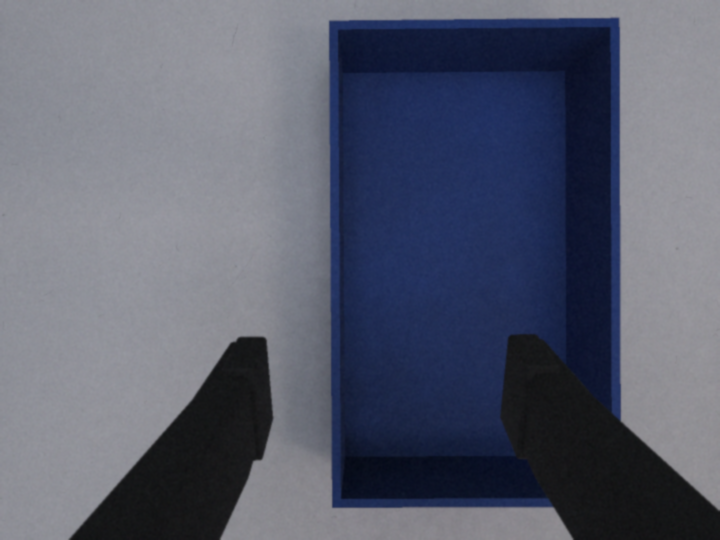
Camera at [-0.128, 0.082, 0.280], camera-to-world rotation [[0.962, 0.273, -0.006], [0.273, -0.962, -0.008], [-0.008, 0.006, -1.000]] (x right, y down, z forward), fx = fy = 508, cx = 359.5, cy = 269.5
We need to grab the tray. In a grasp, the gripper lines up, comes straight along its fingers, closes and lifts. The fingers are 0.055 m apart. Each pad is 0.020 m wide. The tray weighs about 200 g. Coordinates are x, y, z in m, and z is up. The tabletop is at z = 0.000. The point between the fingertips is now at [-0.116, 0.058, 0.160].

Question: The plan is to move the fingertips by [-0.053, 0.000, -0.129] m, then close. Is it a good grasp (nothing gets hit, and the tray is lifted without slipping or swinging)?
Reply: No
